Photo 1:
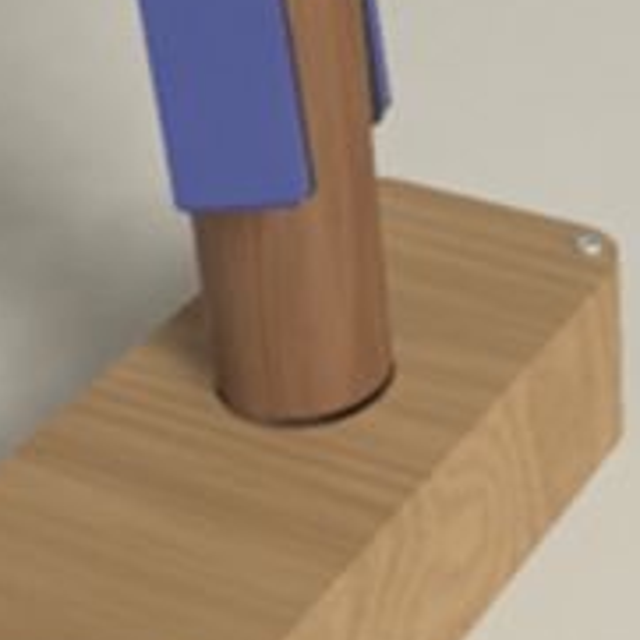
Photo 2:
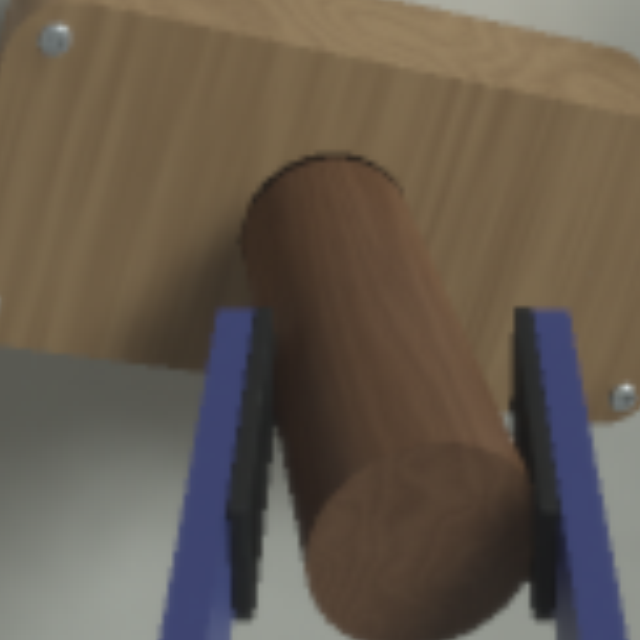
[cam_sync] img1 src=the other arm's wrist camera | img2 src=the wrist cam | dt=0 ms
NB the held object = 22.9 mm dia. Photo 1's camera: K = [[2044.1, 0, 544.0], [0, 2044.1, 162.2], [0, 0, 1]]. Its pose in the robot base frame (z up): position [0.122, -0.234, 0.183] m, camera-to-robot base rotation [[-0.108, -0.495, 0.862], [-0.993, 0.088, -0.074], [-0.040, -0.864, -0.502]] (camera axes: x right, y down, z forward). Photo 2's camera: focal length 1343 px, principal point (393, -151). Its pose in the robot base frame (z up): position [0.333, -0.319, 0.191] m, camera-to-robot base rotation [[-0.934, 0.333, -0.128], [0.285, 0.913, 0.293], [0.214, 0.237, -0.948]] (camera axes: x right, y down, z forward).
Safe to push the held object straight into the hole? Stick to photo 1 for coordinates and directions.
Yes. It's lined up and straight, so guide it straight in.
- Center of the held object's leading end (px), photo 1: (303, 363)
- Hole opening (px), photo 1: (304, 373)
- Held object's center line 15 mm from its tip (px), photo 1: (291, 263)
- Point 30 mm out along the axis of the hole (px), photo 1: (280, 170)
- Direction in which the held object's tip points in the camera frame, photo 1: [0.04, 0.87, 0.50]
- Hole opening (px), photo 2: (325, 231)
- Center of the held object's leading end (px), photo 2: (327, 237)
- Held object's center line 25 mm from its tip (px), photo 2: (362, 347)
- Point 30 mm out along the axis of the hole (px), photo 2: (369, 364)
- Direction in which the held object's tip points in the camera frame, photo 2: [-0.21, -0.24, 0.95]
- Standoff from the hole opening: 1.7 mm
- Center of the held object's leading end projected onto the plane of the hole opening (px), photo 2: (325, 230)
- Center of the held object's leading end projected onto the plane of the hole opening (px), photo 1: (304, 373)
